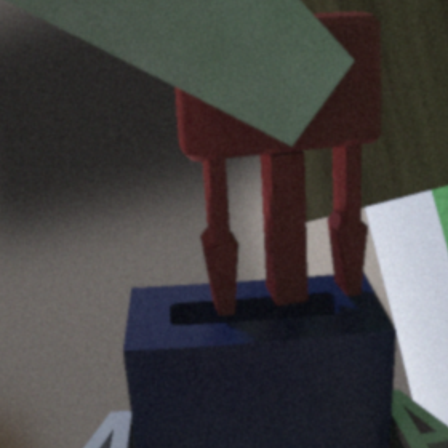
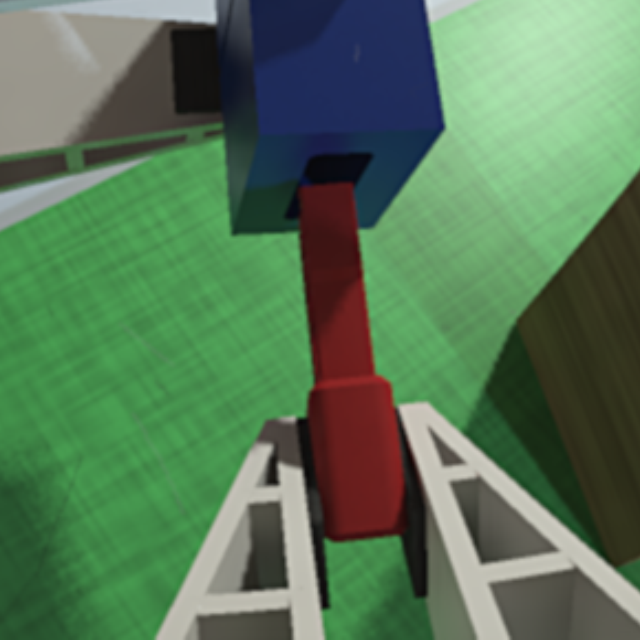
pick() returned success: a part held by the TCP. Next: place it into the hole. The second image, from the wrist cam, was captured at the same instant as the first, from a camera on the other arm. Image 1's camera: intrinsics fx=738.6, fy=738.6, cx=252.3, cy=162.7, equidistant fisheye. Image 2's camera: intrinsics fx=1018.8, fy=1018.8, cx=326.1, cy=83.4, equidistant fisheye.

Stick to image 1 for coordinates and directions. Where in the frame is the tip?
(286, 296)
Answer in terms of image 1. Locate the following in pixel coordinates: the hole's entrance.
(254, 308)
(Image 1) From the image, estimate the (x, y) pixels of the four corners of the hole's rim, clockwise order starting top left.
(170, 303), (333, 291), (343, 313), (169, 326)
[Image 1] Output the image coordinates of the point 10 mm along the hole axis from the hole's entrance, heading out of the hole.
(252, 248)
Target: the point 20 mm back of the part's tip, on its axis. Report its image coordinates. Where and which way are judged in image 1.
(282, 171)
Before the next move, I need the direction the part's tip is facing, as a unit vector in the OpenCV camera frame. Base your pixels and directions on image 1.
[0.05, 0.96, 0.27]
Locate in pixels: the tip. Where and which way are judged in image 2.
(323, 212)
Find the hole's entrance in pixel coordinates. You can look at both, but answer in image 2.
(325, 189)
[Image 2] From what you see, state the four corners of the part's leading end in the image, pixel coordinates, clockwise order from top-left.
(299, 187), (352, 182), (344, 233), (298, 238)
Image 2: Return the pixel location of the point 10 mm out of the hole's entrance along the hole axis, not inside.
(333, 265)
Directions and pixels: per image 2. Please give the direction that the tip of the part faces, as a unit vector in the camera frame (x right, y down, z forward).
[-0.11, -0.90, 0.41]
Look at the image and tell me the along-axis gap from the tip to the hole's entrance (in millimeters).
2 mm
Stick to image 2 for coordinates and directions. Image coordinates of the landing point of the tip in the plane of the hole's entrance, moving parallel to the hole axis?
(322, 201)
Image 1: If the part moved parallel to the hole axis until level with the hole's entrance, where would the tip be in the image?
(287, 305)
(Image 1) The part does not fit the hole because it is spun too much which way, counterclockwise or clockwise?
counterclockwise
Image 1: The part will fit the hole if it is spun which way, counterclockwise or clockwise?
clockwise
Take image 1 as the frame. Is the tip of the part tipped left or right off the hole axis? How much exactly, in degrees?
Right, 1°
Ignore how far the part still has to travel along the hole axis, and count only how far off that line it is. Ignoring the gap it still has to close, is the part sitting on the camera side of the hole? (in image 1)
No
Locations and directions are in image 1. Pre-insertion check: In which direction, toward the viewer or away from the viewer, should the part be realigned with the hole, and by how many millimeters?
Toward the viewer, 1 mm
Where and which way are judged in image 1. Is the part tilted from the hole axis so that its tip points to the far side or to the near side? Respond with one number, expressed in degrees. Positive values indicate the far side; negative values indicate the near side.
0
